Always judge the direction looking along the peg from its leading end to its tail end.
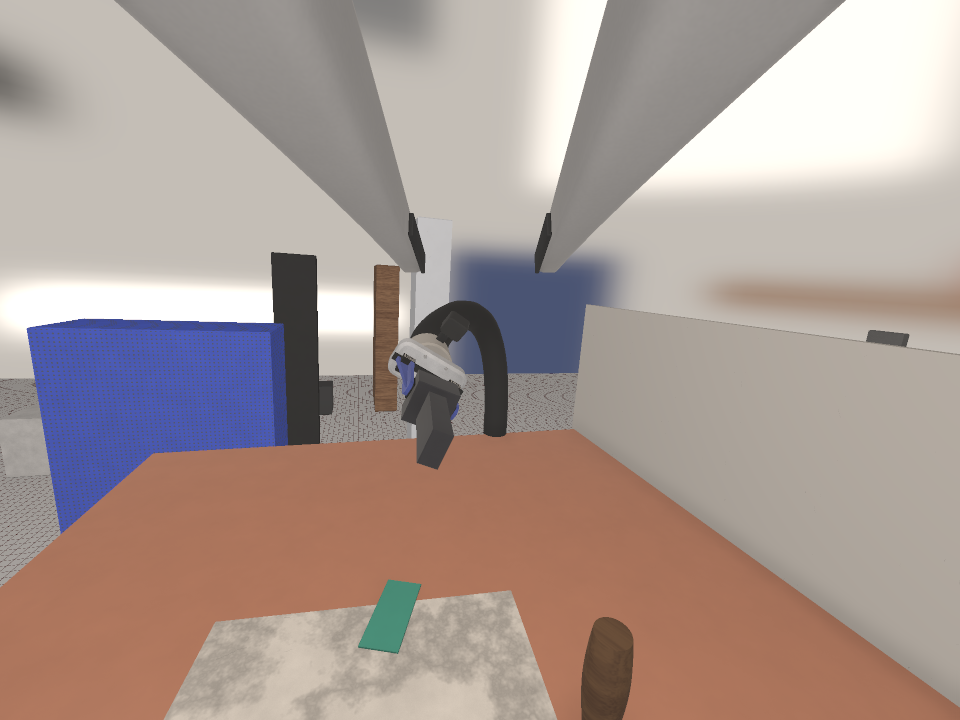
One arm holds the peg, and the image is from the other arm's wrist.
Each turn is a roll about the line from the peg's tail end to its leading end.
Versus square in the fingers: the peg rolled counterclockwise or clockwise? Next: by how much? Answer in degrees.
Counterclockwise, 8°
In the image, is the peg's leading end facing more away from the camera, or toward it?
Toward
